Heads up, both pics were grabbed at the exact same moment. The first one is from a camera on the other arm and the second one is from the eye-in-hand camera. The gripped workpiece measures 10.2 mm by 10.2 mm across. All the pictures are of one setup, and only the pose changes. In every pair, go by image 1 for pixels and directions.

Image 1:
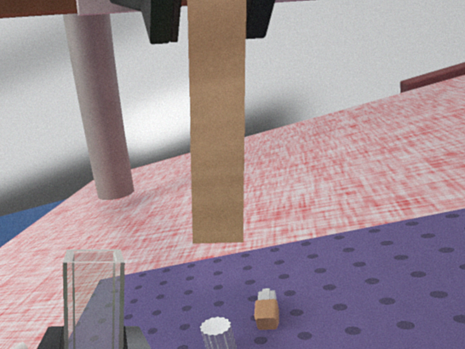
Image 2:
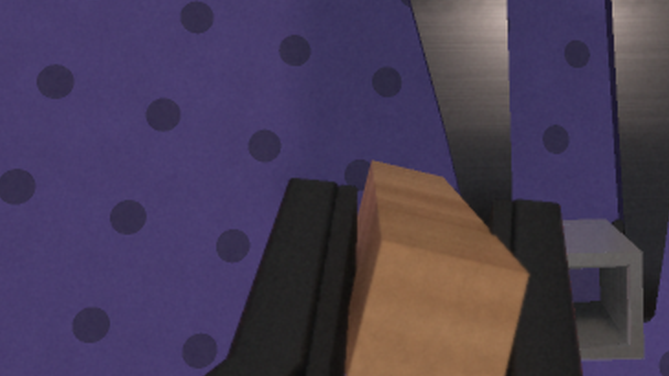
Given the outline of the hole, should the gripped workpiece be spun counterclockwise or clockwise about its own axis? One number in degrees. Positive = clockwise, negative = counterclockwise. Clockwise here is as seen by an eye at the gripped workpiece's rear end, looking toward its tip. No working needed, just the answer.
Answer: -15
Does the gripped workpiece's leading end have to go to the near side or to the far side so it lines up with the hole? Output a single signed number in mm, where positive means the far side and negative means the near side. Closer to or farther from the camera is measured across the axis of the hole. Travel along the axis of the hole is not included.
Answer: 12.3

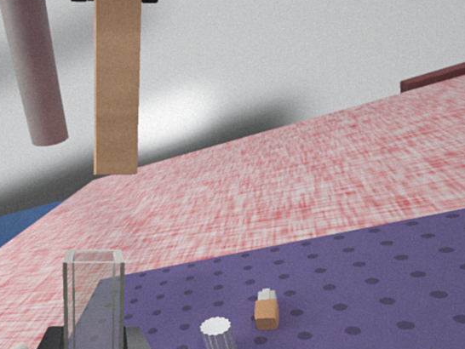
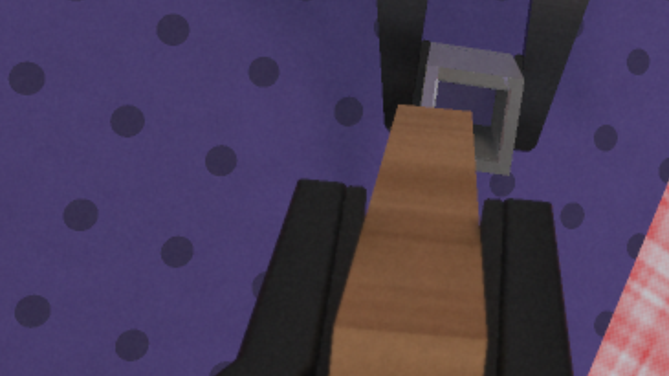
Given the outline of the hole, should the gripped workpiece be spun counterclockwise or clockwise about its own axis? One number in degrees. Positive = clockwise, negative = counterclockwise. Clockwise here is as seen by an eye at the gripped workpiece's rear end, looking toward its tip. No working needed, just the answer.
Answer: 3
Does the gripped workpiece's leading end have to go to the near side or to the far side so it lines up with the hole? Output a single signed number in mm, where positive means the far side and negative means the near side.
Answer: -0.5

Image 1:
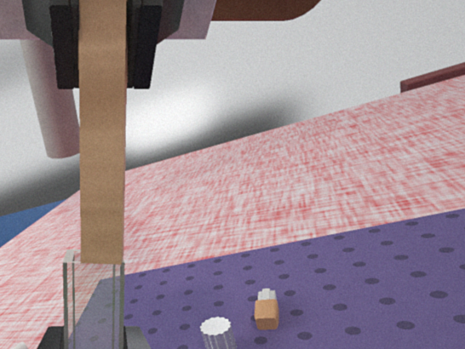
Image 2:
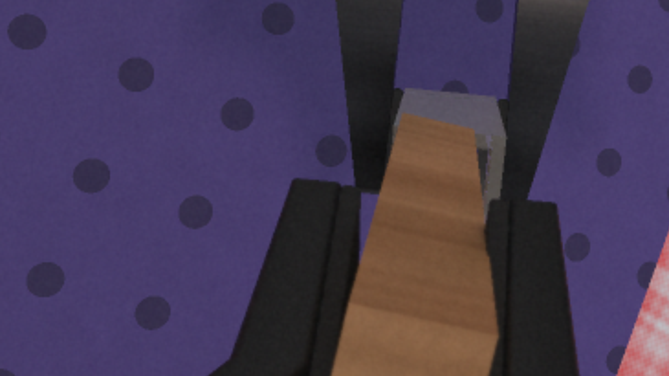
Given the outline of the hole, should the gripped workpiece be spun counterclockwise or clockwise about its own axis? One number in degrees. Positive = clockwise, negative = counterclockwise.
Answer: -8
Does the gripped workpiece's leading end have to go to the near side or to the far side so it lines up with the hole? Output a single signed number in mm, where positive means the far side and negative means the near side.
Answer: 4.1
